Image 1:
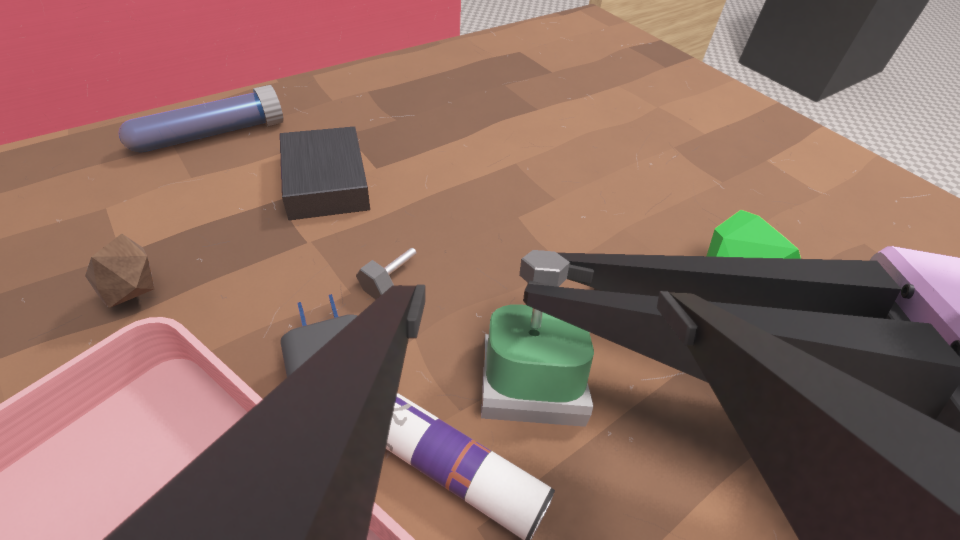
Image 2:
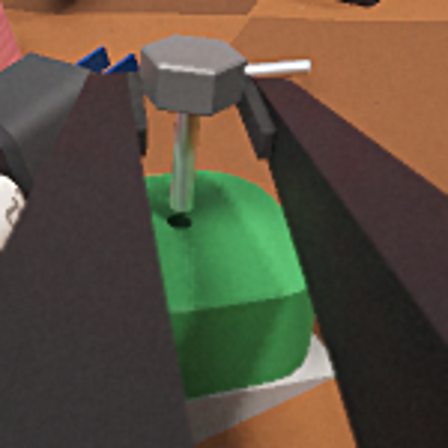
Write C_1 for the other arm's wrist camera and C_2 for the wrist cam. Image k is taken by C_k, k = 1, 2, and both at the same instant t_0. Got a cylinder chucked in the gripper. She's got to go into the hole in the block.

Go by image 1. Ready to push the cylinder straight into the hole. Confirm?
Yes. It's lined up and straight, so push it straight in.
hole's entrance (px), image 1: (534, 332)
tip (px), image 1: (535, 327)
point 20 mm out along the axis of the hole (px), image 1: (541, 288)
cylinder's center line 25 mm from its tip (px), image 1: (544, 270)
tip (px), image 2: (180, 209)
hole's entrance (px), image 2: (179, 221)
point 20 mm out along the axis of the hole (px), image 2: (187, 119)
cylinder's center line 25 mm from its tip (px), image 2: (191, 76)
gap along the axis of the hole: 2.6 mm
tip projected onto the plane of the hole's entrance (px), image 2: (179, 222)
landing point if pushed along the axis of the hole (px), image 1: (534, 332)
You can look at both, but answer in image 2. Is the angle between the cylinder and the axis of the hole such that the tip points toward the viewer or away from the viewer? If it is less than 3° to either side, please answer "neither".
neither
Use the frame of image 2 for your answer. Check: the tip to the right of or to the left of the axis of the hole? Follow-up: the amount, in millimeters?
right, 0.1 mm
